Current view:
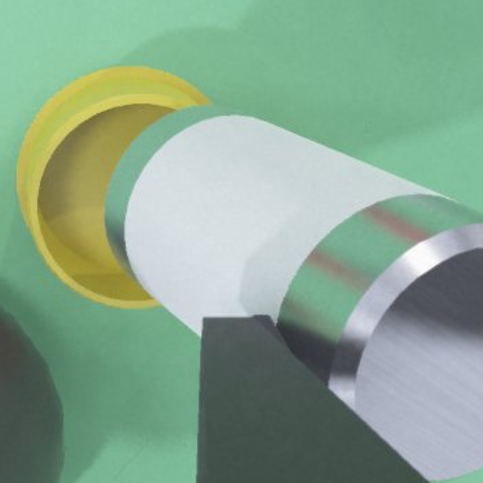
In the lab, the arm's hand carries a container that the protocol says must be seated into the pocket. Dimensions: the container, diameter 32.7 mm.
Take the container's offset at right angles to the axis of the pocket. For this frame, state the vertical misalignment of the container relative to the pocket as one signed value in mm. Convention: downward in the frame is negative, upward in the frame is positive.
+3.9 mm

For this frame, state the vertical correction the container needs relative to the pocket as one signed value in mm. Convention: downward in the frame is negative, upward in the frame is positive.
-3.9 mm

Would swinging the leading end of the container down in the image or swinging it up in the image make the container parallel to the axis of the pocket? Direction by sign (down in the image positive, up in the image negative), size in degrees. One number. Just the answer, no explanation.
3

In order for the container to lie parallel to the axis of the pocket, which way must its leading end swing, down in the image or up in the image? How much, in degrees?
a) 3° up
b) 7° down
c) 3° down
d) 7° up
c

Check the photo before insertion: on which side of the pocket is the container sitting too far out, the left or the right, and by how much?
The right, 7.4 mm

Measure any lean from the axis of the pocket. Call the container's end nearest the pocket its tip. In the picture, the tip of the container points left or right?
left
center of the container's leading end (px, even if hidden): [191, 200]
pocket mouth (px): [138, 205]
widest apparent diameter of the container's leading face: 174 px
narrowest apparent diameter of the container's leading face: 147 px
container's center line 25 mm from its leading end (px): [264, 245]
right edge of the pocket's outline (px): [238, 205]
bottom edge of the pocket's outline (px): [134, 301]
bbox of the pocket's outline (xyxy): [37, 103, 238, 300]
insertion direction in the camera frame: [0.00, -0.34, 0.94]

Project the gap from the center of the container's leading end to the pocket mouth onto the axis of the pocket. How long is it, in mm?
Can't tell exactly from nearly end-on: probably 3 to 25 mm. A side view would help.
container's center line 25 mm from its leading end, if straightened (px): [215, 239]
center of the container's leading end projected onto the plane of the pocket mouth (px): [180, 183]
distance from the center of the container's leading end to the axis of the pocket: 8.4 mm
